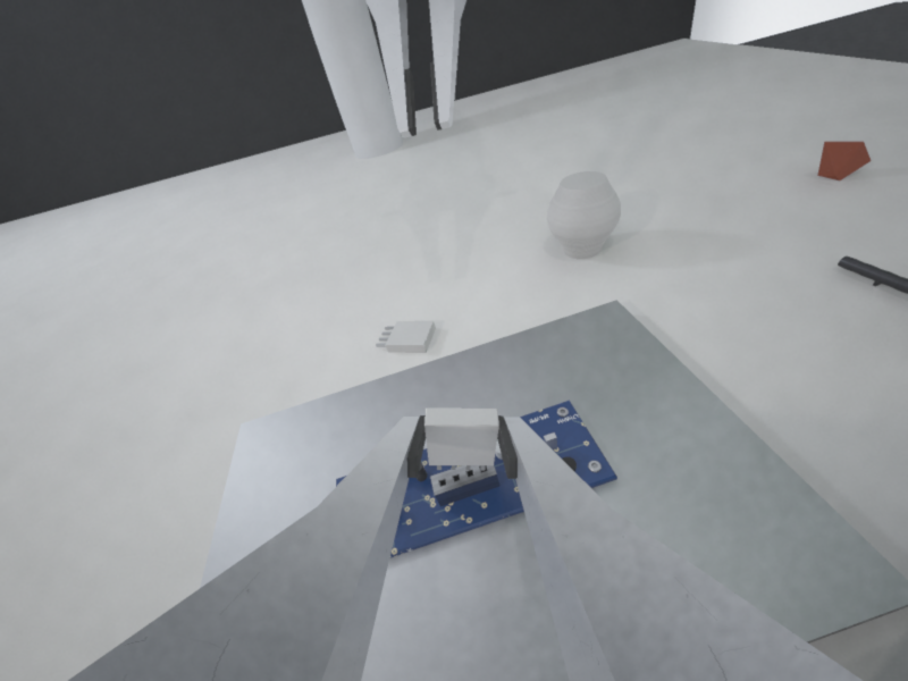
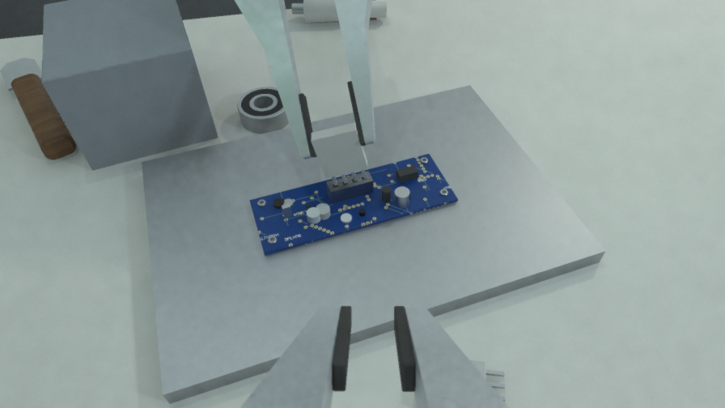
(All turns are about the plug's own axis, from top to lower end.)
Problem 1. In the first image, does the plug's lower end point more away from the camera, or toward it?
away
